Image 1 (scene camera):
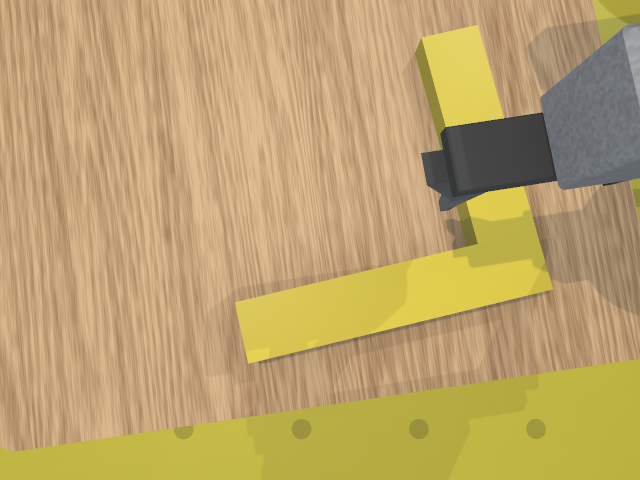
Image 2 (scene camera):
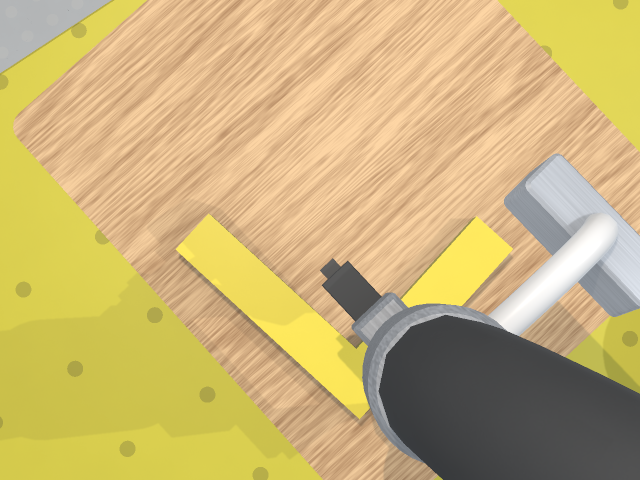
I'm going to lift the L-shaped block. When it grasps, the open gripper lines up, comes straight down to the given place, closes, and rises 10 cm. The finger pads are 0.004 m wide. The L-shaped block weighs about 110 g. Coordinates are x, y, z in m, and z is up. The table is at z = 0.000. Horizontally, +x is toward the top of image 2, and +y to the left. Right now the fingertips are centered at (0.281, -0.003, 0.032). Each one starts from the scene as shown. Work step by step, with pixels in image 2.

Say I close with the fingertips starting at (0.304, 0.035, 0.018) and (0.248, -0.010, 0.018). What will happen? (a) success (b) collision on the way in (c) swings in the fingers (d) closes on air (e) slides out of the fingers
Open fingertips: (338, 314) and (413, 407)
Their height above the table: 0.018 m
Way in: clear.
Between the pads: nothing. They close 0.003 m short of it.
Answer: d

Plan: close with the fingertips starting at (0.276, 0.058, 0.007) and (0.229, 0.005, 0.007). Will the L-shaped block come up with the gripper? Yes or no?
Open fingertips: (301, 358) and (388, 438)
Their height above the table: 0.007 m
Way in: a finger hits the L-shaped block at (296, 360).
Answer: No
